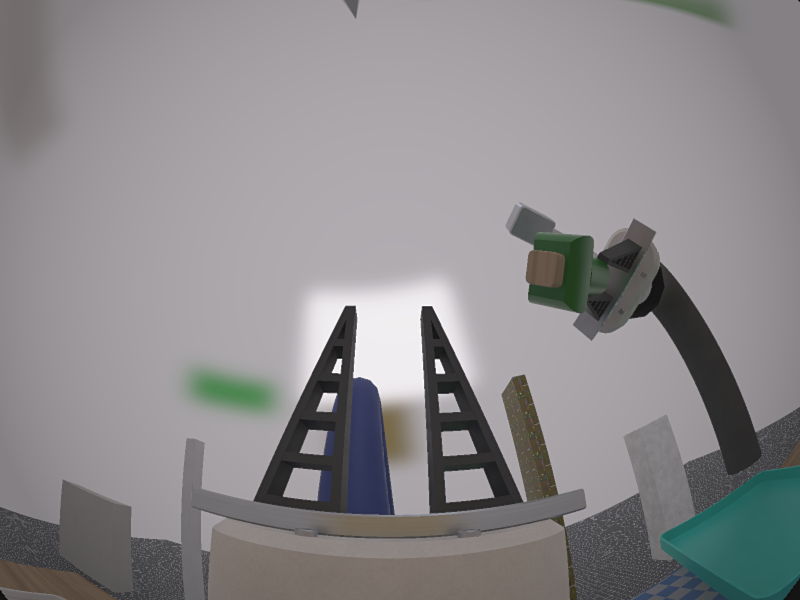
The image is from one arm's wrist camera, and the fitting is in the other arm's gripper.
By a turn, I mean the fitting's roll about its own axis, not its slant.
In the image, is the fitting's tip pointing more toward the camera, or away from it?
Toward
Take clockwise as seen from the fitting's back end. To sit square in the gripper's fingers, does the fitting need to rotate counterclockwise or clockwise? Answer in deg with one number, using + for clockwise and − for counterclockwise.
-25
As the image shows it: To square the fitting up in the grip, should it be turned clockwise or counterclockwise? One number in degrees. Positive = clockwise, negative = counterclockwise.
25
